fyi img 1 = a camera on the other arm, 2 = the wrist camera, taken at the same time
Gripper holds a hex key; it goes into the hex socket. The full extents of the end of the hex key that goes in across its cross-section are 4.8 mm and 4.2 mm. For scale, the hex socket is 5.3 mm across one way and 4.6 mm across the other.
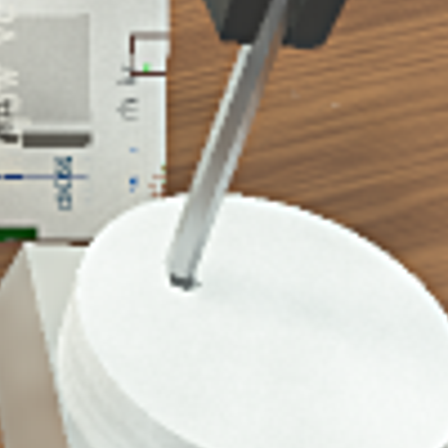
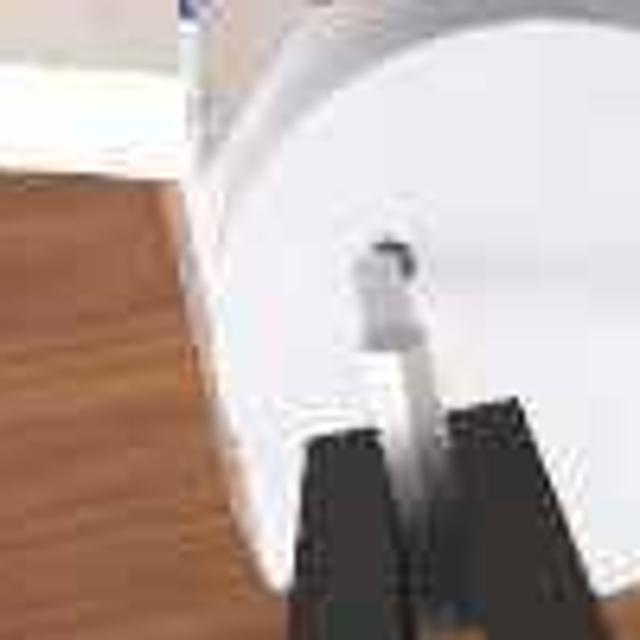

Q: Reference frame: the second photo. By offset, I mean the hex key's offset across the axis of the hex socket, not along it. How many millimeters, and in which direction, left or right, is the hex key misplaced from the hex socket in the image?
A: 1 mm, left
